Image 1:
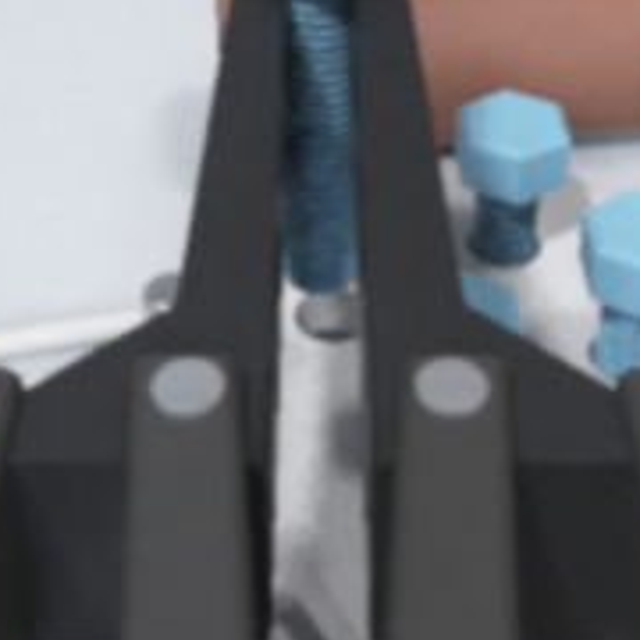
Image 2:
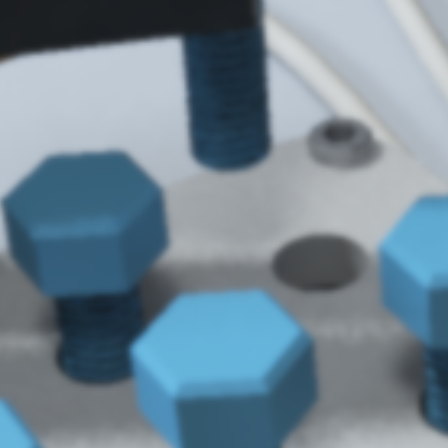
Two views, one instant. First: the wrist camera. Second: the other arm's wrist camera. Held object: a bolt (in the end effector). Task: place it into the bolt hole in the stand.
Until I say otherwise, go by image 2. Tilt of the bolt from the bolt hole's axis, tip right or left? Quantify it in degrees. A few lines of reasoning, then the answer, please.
Tip at (231, 150)
10 mm back along its center line: (224, 60)
If it were straight, that would be at (221, 60)
The difference has a component of 3.1 px right
At about 10.98 px/mm, that's 3.1 / 10.98 = 0.3 mm
Its top leans asin(0.3 / 10) = 2° that way, so its tip points left
Answer: left, 2°
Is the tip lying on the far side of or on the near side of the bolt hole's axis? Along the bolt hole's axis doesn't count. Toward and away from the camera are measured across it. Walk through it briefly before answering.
Image 2: tip at (231, 150), bolt hole at (320, 262)
Image 1: tip at (319, 274), bolt hole at (333, 315)
Let g be the gap along the axis, d the offset away from image 2's camera, and s the offset to the right in image 2
s ≈ -7.4 mm
In image 2 it looks 11.1 mm out along the axis: 0.8 g + 0.6 d + 0.01 s = 11.1
In image 1 it looks -1.5 mm across the axis (right is positive): -1.0 d - 0.07 s = -1.5
Solving: g = 12.5 mm, d = 2.0 mm
Answer: far side
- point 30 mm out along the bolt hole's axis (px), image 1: (334, 100)
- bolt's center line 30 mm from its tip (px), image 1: (319, 32)
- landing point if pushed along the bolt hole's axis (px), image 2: (242, 256)
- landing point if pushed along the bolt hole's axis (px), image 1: (319, 360)
